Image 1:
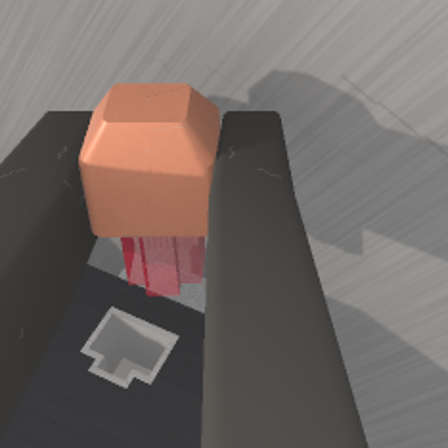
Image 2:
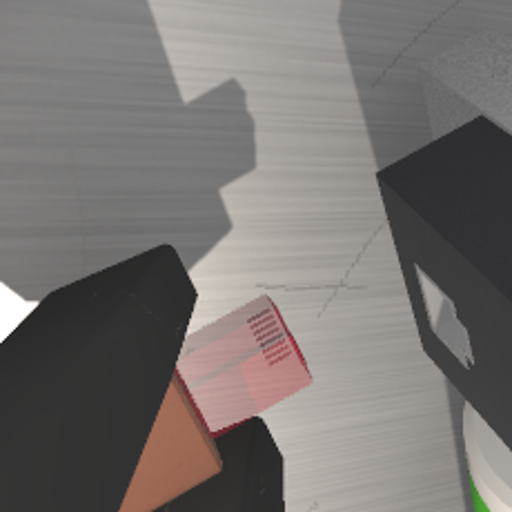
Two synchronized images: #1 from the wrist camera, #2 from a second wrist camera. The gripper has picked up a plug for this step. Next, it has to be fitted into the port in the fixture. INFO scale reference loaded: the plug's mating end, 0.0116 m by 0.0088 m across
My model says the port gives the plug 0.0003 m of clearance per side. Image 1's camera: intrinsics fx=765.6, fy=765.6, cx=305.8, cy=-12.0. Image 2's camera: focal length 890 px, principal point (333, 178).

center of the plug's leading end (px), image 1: (167, 267)
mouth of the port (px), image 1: (130, 343)
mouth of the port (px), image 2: (441, 316)
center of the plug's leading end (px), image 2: (290, 336)
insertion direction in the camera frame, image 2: [0.85, -0.46, 0.24]
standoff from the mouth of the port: 20 mm
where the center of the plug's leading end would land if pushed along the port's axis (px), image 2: (414, 263)
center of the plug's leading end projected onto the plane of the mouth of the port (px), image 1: (178, 334)

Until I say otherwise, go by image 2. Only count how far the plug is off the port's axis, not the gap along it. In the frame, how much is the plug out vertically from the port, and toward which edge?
8 mm, toward the top edge

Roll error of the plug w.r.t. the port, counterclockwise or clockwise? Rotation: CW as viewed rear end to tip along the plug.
counterclockwise

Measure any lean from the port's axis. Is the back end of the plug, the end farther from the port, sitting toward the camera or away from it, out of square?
Away from it

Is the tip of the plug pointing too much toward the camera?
Yes

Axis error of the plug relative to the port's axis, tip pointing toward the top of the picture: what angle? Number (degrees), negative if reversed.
-1

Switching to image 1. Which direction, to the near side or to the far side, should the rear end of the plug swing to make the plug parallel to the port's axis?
near side

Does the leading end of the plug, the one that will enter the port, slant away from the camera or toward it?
toward

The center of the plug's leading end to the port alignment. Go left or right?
left

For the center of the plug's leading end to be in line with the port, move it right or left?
left
